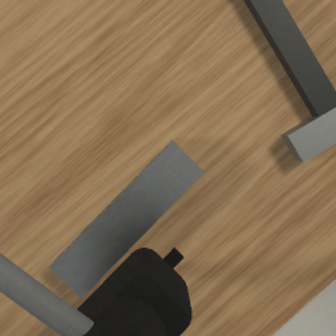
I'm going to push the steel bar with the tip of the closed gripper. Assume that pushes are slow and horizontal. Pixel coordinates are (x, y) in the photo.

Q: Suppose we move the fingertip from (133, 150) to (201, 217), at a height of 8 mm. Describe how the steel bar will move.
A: It slides, and turns clockwise by about 45° (seen from above).
